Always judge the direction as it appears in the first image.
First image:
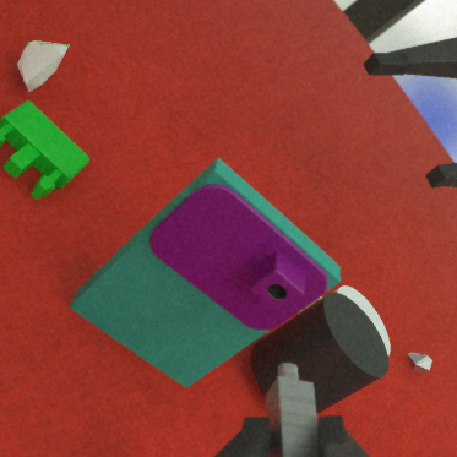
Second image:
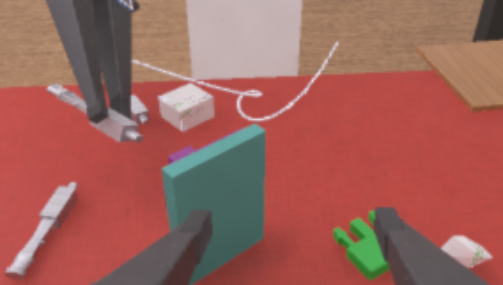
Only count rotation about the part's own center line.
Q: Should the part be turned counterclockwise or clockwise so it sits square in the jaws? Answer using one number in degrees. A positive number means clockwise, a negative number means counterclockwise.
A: -24.3
